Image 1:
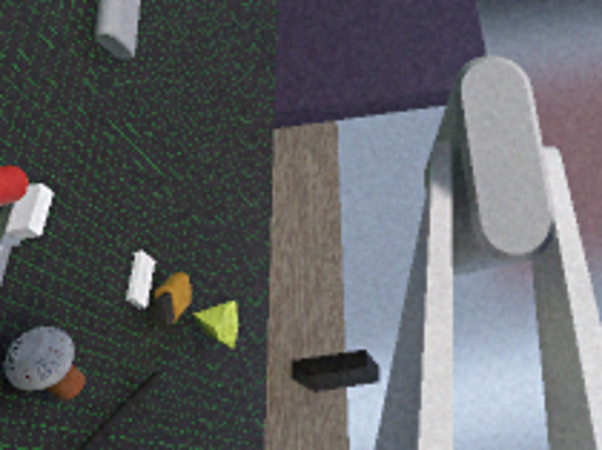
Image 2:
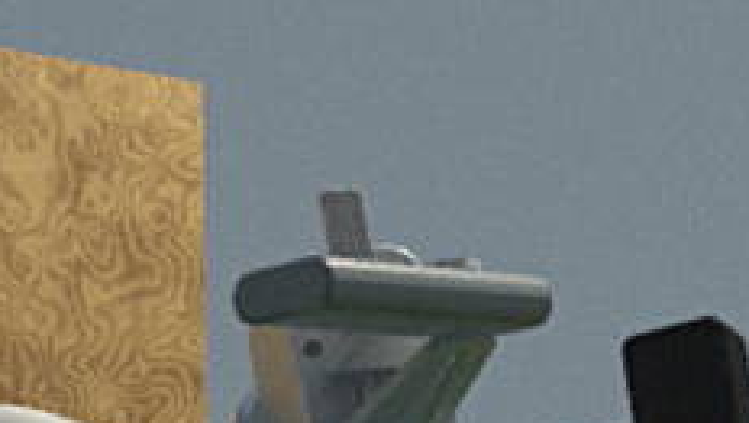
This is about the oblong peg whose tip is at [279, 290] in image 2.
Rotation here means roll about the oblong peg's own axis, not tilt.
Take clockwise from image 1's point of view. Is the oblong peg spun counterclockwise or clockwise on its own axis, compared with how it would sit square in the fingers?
counterclockwise

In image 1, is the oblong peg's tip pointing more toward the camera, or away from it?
away

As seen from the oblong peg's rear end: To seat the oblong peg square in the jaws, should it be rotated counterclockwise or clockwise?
clockwise
